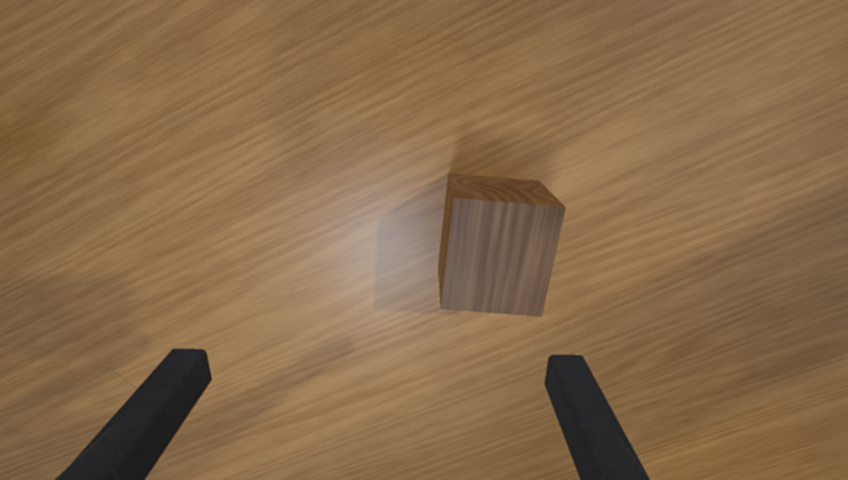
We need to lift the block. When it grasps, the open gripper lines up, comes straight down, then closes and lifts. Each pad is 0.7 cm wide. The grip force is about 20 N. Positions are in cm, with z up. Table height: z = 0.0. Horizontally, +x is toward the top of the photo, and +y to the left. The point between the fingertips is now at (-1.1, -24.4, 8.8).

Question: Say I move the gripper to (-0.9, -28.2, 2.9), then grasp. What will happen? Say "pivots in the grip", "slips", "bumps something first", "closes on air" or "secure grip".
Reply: secure grip

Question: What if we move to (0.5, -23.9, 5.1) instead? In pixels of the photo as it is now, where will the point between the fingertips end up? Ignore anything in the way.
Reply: (369, 251)

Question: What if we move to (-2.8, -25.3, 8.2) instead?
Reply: (414, 404)
